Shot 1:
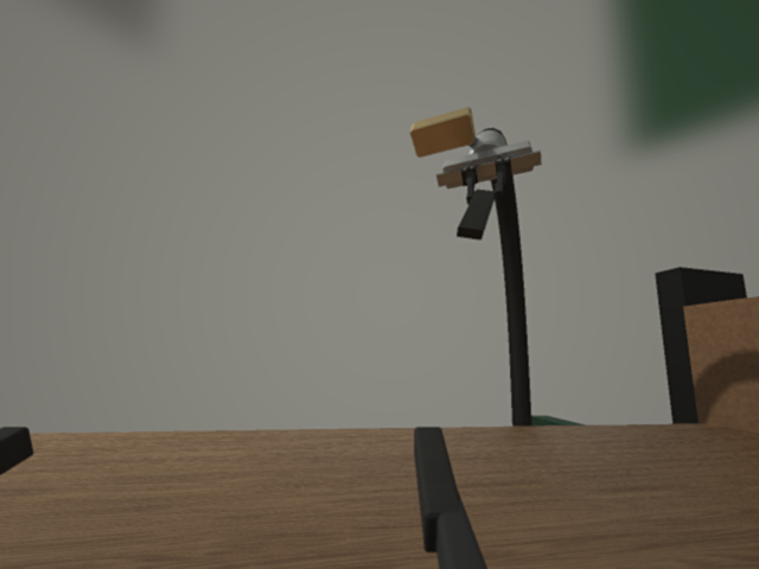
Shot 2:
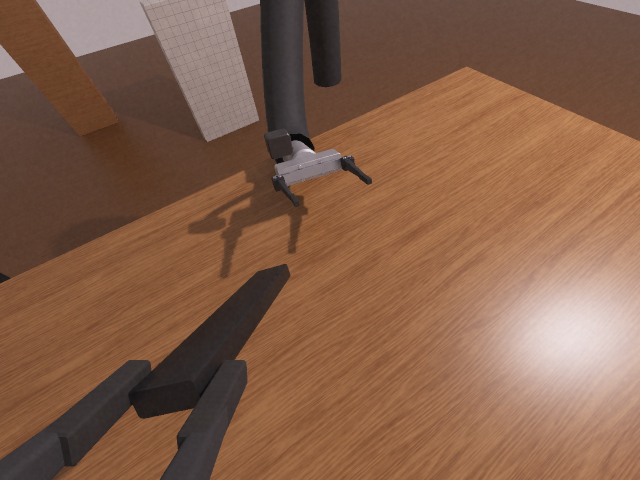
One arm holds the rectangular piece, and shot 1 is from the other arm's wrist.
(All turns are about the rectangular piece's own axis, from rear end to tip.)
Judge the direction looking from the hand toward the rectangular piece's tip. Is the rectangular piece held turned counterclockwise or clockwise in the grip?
Counterclockwise
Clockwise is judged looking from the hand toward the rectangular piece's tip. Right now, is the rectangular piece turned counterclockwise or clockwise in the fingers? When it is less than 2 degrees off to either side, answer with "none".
Counterclockwise
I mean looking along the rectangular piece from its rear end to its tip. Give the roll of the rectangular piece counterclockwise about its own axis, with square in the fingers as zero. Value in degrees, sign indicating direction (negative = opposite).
17
